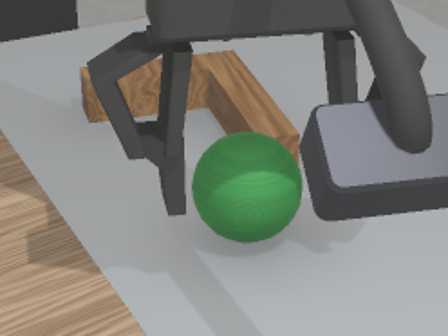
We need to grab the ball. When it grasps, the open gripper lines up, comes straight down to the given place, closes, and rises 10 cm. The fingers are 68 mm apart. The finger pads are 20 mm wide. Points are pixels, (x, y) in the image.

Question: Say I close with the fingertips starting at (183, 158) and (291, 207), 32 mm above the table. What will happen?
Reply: It's held firmly, and lifts cleanly.
